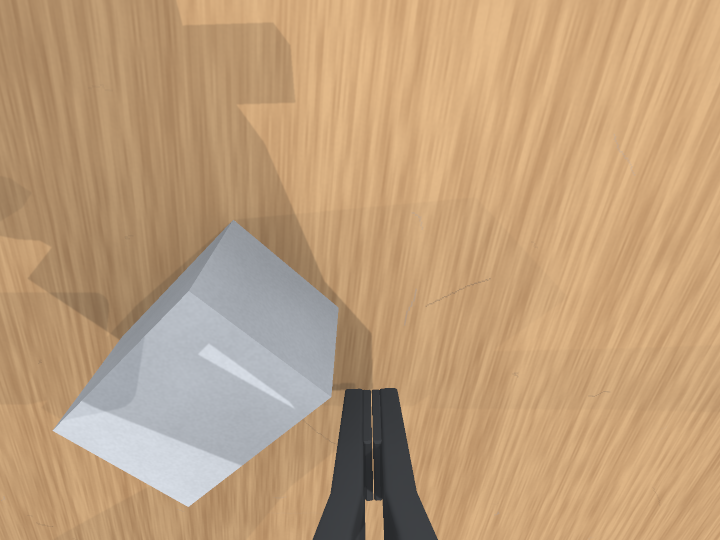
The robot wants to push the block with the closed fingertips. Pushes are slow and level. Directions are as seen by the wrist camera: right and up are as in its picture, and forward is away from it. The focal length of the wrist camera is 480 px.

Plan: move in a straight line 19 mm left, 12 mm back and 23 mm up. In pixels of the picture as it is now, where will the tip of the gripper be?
(289, 335)

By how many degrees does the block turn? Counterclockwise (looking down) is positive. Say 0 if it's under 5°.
33
